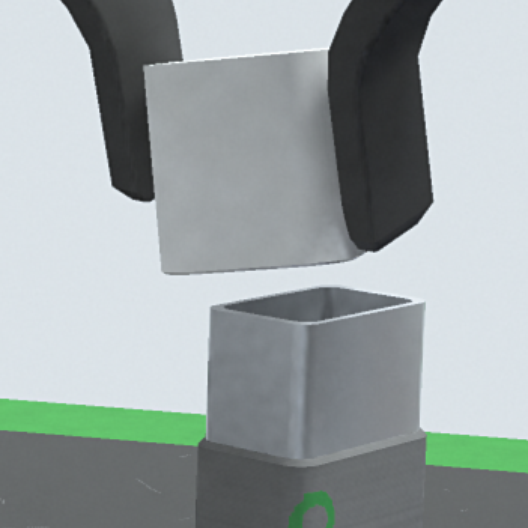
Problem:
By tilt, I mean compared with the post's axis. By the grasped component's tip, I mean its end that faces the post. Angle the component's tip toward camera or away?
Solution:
away
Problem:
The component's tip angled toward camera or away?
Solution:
toward
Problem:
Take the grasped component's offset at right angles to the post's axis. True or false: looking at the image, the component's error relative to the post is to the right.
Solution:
False
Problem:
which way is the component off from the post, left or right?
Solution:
left
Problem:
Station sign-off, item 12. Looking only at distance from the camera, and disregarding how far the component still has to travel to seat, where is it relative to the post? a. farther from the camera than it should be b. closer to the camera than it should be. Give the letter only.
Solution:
a
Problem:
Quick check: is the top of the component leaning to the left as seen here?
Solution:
Yes.
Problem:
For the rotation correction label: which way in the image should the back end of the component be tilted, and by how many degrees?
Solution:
Right, 7°
